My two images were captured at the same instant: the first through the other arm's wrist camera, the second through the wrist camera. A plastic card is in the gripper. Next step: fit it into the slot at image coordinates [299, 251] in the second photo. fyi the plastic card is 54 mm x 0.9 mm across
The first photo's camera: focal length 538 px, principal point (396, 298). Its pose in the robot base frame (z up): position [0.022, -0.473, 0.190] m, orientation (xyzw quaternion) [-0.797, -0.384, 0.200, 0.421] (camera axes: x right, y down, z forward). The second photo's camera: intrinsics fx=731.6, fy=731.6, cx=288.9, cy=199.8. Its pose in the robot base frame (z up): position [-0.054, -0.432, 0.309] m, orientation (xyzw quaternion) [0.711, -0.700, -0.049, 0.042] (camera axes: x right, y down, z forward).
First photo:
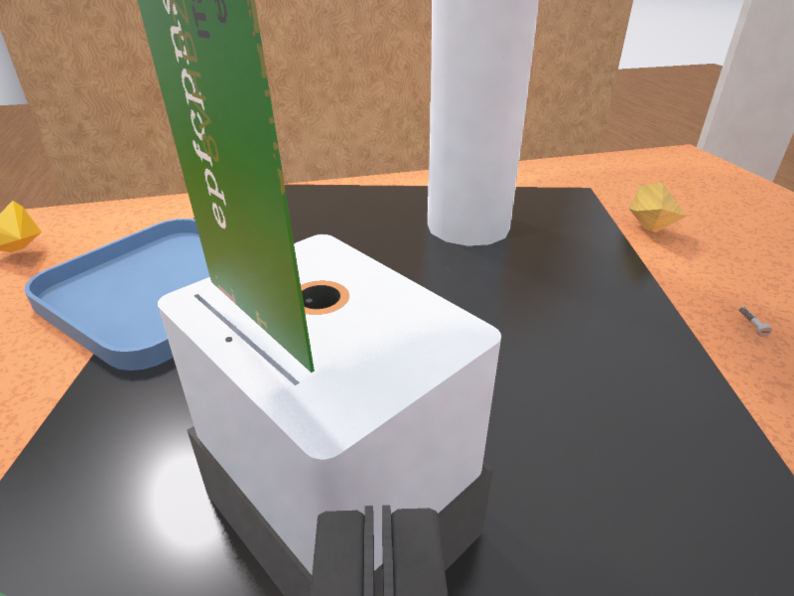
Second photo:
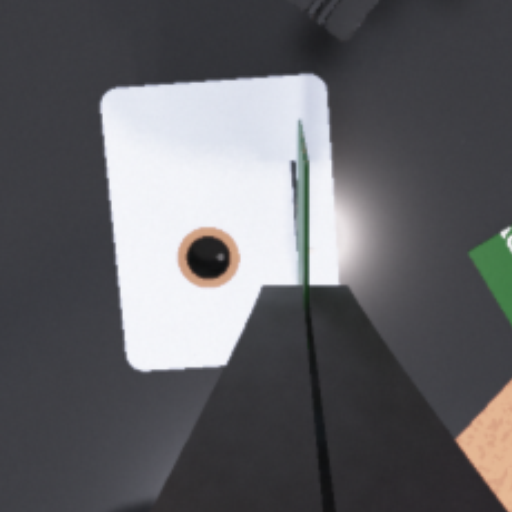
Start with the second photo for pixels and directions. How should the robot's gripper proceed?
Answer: Swing the plastic card's tail end 4° toward the top of the picture, pivoting on its tip. Twist it 4° anticlockwise, as seen from its tail end. Move the plastic card 1.25 cm toward the bottom of the picture. Then push it straight in.
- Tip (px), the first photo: (256, 321)
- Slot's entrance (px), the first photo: (241, 334)
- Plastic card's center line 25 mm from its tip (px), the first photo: (236, 231)
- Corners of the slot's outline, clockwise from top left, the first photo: (194, 296), (199, 294), (298, 380), (293, 383)
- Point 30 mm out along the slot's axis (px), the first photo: (221, 239)
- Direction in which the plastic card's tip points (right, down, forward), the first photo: [0.04, 0.85, 0.53]
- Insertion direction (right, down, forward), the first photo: [-0.01, 0.82, 0.57]
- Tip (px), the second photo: (299, 216)
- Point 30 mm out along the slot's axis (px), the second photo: (299, 275)
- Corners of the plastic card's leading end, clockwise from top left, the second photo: (297, 124), (301, 124), (300, 303), (297, 303)
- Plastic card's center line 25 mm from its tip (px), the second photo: (300, 237)
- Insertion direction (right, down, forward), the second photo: [0.01, -0.13, 0.99]
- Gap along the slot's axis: 1.17 cm
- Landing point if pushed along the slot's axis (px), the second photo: (299, 210)
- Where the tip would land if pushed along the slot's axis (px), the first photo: (262, 356)
